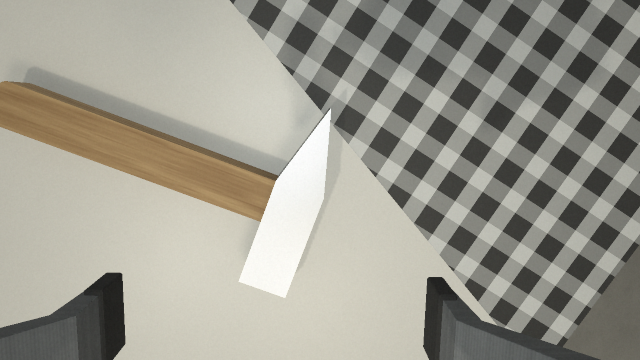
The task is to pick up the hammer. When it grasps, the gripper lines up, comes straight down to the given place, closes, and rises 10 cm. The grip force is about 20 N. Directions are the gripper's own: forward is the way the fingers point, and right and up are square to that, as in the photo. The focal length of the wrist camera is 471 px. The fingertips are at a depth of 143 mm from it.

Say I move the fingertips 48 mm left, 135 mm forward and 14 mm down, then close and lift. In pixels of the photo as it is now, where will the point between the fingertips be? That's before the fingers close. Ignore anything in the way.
(210, 233)

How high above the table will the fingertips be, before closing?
11 mm

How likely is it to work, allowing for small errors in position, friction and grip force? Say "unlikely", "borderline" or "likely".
unlikely
